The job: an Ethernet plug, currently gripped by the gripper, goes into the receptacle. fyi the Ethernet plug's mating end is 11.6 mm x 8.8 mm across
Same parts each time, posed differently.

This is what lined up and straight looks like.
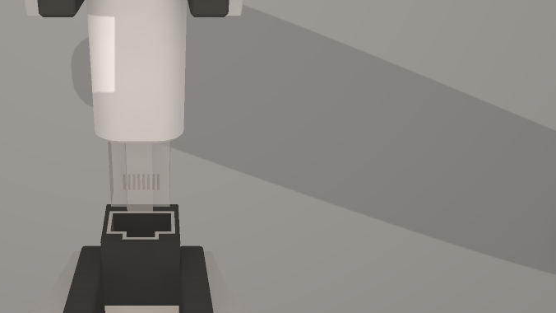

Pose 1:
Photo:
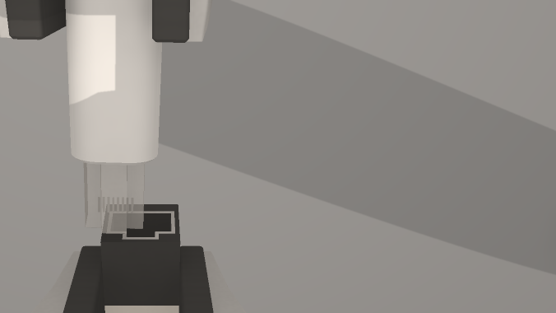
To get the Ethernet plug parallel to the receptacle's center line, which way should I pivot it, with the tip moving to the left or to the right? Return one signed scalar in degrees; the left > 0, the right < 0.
-2

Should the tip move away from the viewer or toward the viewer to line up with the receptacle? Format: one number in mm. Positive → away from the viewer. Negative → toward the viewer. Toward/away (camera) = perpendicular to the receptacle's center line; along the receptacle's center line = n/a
0

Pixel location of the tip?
[114, 221]

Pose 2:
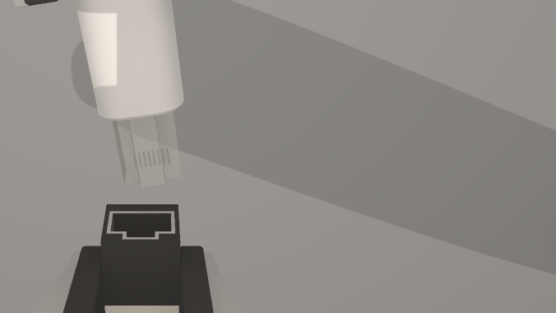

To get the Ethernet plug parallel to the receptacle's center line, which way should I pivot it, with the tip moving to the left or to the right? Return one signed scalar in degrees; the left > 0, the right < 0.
8

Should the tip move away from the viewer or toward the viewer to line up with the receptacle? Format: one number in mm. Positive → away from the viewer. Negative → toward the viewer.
-5

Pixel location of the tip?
[153, 174]

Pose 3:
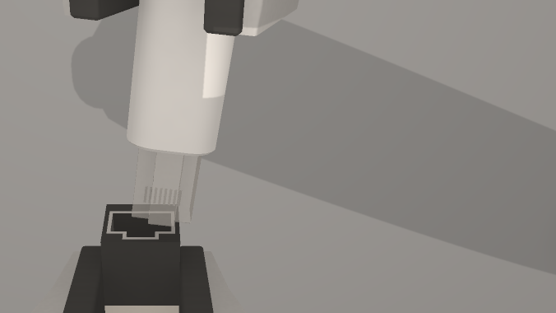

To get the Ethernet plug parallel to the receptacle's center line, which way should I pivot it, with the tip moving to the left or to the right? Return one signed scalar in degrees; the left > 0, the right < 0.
-7

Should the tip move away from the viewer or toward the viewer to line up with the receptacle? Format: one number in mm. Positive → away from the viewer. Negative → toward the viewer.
3

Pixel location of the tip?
[161, 213]

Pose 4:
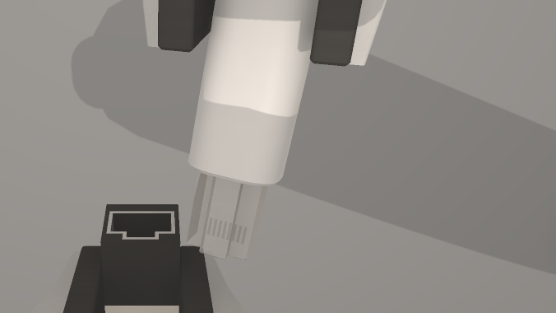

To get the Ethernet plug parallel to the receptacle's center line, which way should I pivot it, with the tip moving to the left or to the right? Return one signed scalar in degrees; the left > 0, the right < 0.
-8

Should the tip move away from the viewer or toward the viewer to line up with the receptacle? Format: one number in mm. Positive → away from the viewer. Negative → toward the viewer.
10

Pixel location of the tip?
[220, 246]

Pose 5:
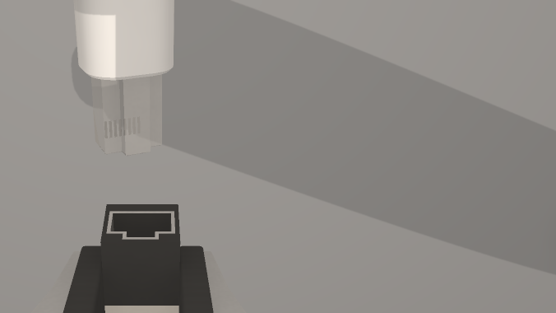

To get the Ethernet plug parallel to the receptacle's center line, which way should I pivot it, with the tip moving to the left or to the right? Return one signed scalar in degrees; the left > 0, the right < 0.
0

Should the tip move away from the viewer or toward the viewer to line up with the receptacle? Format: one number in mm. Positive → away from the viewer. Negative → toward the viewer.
-3

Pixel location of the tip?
[128, 144]

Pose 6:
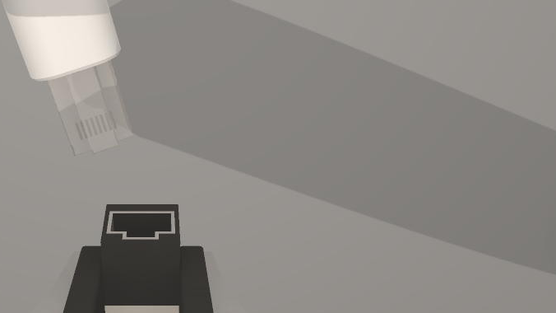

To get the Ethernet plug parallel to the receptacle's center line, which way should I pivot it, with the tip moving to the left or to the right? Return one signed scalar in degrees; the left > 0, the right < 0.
15

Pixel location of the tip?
[102, 141]

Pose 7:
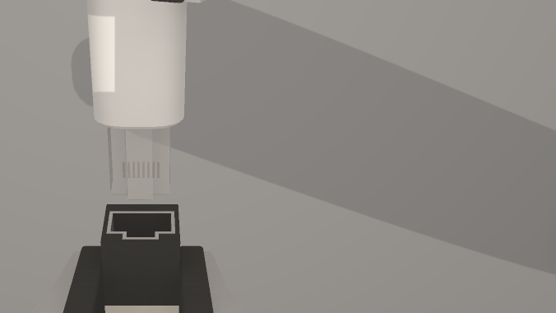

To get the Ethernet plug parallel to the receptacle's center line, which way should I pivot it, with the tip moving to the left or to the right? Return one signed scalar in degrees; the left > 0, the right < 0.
0

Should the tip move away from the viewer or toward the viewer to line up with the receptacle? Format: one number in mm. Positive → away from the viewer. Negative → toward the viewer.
0

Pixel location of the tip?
[140, 187]
